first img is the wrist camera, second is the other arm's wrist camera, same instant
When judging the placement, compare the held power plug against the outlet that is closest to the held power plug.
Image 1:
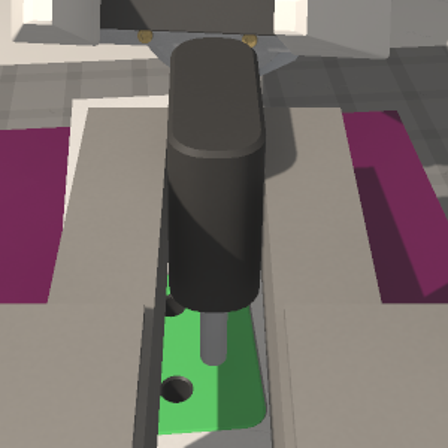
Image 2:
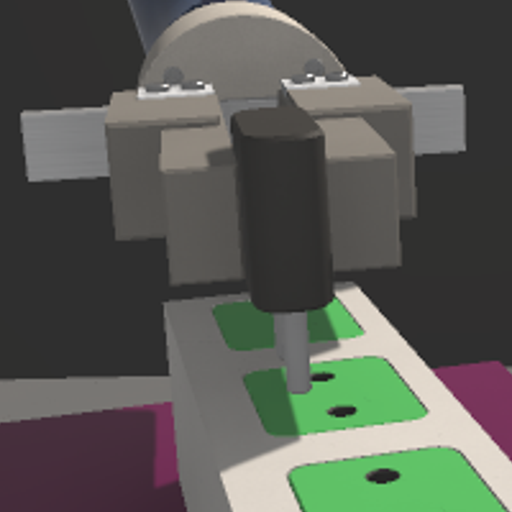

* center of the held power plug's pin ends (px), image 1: [212, 315]
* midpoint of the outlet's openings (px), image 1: [173, 345]
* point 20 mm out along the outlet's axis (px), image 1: [171, 256]
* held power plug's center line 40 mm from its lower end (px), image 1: [214, 123]
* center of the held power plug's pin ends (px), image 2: [293, 373]
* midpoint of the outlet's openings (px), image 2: [331, 393]
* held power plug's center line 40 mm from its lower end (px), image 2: [277, 157]
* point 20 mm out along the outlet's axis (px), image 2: [325, 289]
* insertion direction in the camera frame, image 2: [0.04, 0.96, 0.27]
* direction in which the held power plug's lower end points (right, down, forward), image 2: [0.05, 0.96, 0.28]
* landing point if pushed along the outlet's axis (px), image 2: [295, 400]
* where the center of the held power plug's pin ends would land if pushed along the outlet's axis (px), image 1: [212, 337]

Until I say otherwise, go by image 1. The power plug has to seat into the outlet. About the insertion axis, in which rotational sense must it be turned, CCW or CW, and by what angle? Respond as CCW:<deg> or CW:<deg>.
CCW:4

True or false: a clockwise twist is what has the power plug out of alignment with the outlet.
True

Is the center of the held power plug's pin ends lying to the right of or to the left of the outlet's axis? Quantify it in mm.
right, 7 mm

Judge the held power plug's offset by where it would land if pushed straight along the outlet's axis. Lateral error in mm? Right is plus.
7 mm

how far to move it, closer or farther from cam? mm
closer, 2 mm

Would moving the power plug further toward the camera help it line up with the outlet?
Yes

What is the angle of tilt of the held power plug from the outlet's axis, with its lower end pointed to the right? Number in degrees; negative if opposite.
-1

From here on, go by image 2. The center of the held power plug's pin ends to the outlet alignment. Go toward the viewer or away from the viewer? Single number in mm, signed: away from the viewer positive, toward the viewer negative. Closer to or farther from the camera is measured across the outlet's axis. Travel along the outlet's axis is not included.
2

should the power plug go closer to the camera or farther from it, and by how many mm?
farther from the camera, 2 mm

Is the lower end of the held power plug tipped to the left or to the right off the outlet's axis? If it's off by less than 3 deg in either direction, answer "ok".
ok

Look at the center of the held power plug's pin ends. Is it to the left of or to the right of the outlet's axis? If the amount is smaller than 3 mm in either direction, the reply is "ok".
left

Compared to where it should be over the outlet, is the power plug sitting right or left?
left
